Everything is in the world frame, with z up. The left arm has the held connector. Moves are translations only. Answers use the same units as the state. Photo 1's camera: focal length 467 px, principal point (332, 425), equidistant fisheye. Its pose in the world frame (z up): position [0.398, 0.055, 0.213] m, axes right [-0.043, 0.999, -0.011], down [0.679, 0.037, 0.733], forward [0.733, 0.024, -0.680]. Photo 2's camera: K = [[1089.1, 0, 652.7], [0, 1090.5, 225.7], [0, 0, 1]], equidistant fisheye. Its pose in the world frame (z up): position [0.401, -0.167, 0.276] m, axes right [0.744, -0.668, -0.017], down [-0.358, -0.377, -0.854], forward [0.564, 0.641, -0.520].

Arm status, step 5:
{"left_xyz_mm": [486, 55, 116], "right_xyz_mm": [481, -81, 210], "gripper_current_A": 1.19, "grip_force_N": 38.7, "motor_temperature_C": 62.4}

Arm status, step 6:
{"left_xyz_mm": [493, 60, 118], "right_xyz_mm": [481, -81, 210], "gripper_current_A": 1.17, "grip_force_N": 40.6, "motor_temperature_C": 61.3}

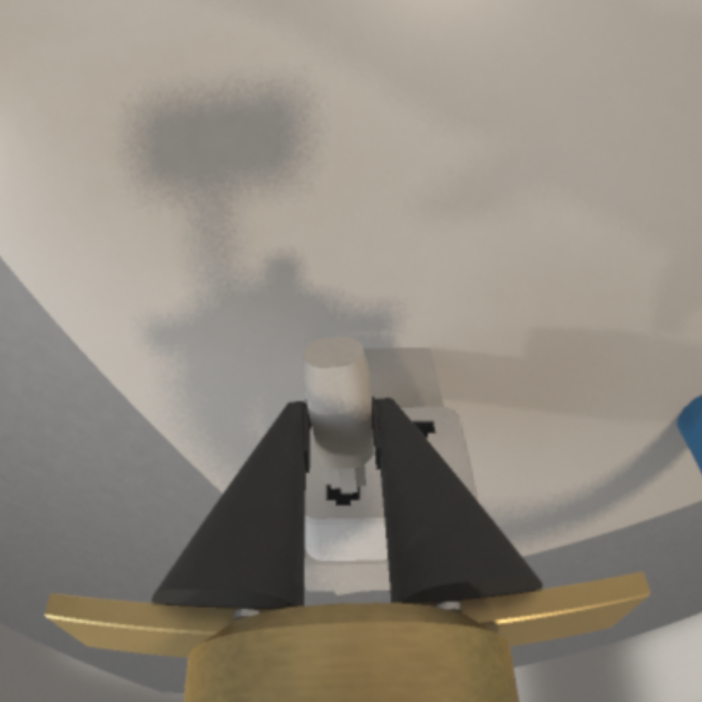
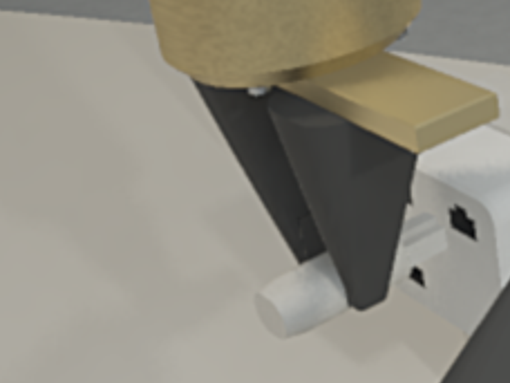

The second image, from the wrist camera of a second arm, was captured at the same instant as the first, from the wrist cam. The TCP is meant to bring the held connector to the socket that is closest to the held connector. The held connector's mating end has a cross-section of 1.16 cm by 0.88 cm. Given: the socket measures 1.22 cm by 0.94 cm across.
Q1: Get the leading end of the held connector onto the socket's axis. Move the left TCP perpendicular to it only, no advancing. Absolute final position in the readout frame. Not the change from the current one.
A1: [493, 58, 117]
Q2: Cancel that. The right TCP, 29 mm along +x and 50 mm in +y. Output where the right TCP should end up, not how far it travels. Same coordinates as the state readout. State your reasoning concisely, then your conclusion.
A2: Now at [481, -81, 210]
Move by [29, 50, 0]
x: 481 + 29 = 510
y: -81 + 50 = -31
z: 210 + 0 = 210
=> [510, -31, 210]
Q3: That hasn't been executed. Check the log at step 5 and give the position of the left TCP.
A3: [486, 55, 116]
